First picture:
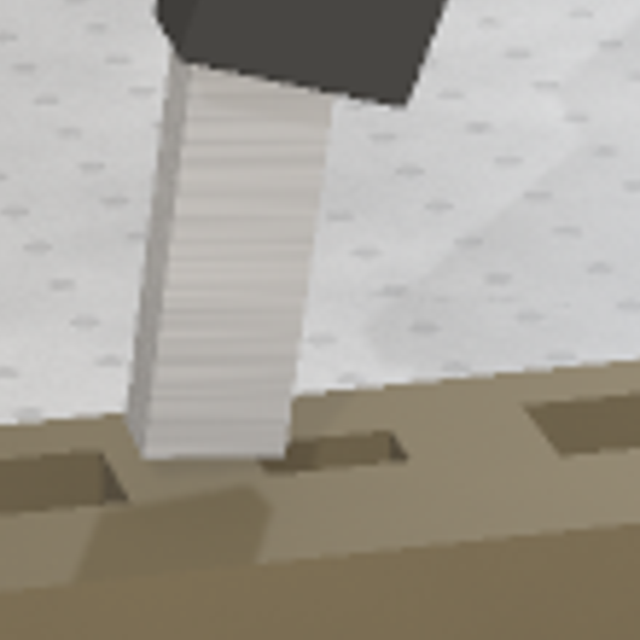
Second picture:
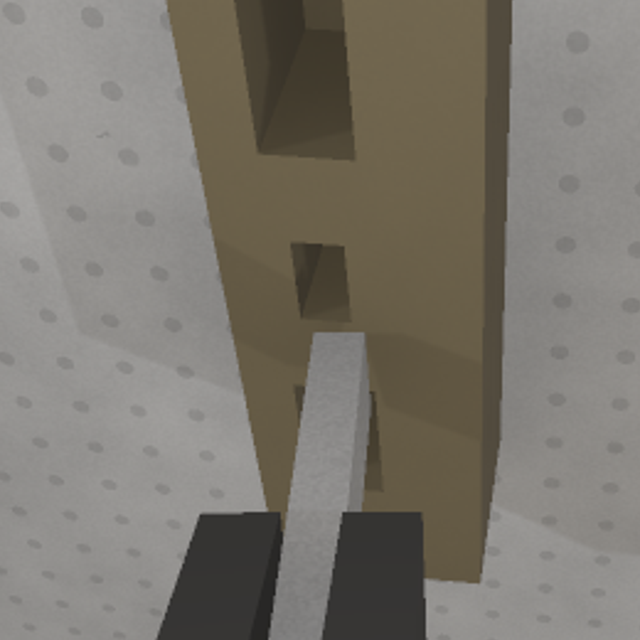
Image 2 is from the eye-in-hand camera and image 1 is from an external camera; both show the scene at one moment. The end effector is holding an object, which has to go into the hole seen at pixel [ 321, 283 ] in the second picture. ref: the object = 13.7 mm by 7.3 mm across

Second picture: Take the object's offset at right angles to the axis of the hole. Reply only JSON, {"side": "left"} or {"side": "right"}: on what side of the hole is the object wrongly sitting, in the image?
{"side": "right"}
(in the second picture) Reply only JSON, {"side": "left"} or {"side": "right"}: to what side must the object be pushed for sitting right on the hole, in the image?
{"side": "left"}
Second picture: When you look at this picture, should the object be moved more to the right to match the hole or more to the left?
left
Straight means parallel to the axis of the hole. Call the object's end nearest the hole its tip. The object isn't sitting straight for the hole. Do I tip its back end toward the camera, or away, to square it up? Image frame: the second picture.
Away
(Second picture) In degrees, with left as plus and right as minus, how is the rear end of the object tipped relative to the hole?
-5°
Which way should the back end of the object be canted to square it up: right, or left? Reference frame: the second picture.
It should be canted left.
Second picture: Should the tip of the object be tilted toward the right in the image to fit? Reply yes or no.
yes
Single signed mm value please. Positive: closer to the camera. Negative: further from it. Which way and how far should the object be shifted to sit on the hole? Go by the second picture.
11.4
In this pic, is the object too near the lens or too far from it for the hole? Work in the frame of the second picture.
Too far
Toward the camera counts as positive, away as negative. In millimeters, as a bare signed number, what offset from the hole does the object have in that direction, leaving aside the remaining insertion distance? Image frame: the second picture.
-11.4
